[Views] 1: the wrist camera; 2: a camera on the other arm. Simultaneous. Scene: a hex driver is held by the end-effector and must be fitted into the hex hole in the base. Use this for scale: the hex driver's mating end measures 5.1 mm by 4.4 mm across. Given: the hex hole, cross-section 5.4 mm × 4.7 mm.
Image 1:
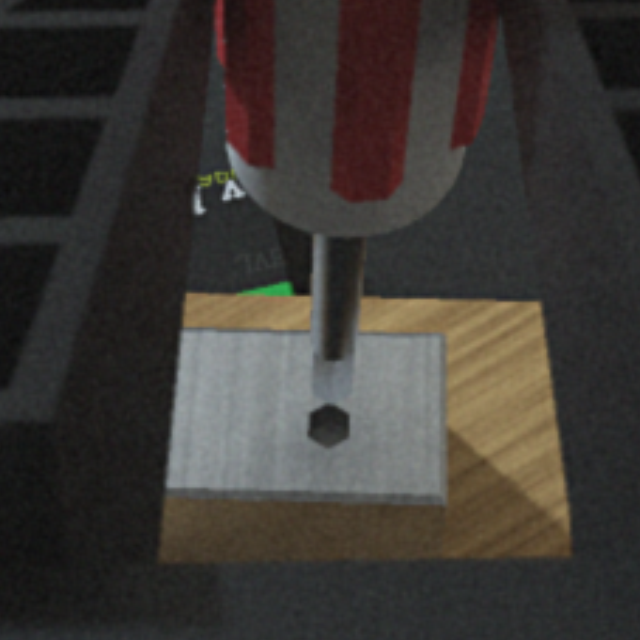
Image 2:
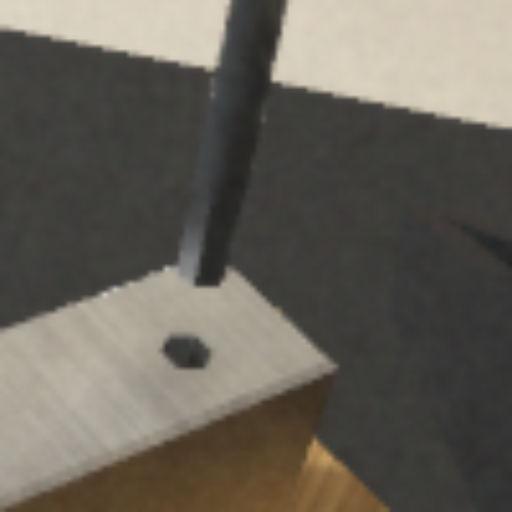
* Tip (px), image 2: (200, 275)
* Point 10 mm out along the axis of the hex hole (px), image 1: (326, 393)
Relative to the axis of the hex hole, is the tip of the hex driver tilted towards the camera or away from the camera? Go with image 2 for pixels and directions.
Towards
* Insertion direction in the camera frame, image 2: [-0.07, 0.76, 0.65]
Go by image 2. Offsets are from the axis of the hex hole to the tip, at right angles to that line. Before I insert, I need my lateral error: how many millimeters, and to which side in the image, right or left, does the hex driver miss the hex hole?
0.8 mm, left
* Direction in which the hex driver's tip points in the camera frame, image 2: [-0.05, 0.83, 0.55]
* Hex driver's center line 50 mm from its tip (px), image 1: (347, 112)
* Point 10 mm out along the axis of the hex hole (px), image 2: (208, 278)
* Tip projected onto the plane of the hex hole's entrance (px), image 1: (333, 413)
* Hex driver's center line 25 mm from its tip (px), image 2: (247, 53)
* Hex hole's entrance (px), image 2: (186, 351)
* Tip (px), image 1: (331, 384)
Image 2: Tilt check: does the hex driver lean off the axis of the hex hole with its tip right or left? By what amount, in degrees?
Right, 3°
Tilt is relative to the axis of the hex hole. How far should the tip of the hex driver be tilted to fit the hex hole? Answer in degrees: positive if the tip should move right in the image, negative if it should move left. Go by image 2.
-3°
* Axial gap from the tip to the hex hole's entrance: 9.1 mm
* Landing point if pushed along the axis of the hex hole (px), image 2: (181, 342)
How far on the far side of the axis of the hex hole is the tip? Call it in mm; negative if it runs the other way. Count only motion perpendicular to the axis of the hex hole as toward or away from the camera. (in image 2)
1.2
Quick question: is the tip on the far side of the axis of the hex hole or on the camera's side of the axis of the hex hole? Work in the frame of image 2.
Far side
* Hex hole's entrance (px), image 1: (328, 425)
